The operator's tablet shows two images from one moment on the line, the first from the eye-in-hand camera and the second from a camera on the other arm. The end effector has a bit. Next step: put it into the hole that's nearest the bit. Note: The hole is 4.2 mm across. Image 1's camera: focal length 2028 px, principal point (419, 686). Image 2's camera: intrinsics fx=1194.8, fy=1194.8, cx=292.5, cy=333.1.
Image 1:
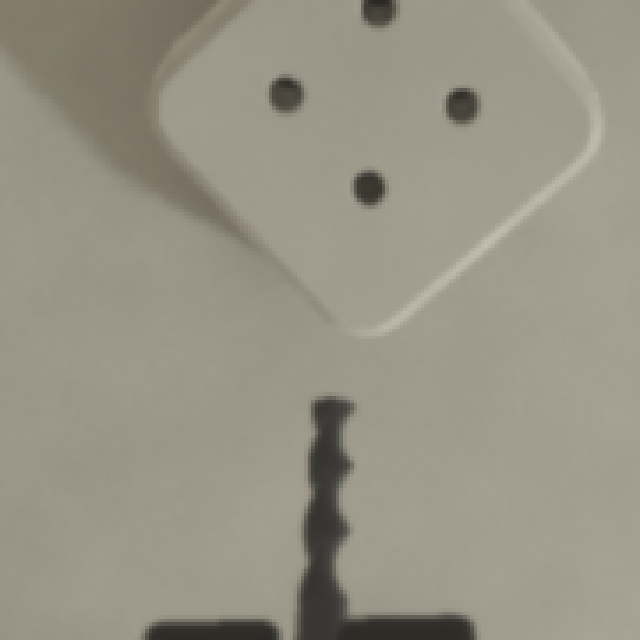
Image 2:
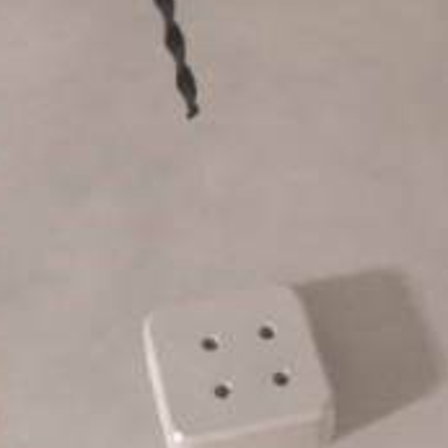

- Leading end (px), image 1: (333, 405)
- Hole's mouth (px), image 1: (368, 188)
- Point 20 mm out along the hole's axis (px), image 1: (365, 233)
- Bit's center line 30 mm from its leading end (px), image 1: (322, 603)
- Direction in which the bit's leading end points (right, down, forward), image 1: [-0.01, -0.61, 0.80]
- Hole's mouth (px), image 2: (210, 343)
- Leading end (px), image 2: (193, 113)
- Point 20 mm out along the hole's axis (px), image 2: (205, 292)
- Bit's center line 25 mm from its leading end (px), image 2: (165, 6)
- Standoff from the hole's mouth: 74.5 mm
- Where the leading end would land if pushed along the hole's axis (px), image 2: (212, 337)
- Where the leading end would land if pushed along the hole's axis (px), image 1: (352, 192)
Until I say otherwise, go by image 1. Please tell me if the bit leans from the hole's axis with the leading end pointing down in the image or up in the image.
Up
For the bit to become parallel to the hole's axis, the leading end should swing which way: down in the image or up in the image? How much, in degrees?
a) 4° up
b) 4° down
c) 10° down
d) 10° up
c
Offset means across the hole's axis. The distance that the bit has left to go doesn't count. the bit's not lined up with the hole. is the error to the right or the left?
to the left
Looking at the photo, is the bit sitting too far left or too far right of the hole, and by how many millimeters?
Too far left, 2.0 mm
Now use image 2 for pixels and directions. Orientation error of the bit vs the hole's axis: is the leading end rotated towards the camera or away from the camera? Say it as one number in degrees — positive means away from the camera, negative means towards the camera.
-5
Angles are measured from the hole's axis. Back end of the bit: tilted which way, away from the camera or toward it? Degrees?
Away from the camera, 5°
